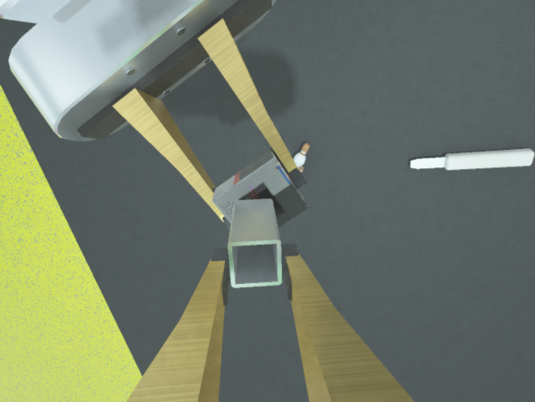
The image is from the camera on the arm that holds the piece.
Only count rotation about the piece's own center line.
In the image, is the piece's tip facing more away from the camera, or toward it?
away
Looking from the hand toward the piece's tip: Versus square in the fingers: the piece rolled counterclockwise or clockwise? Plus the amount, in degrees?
0.0 degrees
